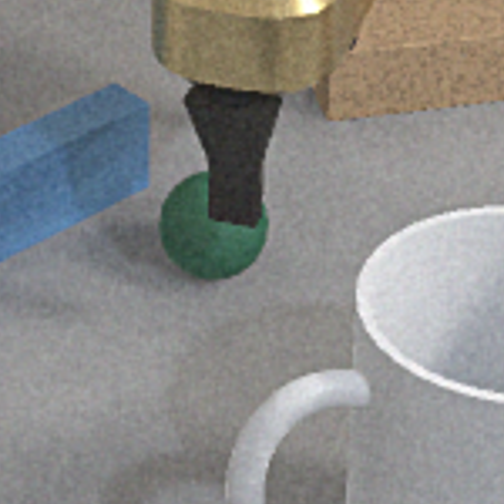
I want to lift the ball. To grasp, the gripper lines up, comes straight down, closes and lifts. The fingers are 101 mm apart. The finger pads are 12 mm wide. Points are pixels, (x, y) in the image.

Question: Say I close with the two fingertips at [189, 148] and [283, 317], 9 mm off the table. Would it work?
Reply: Yes.
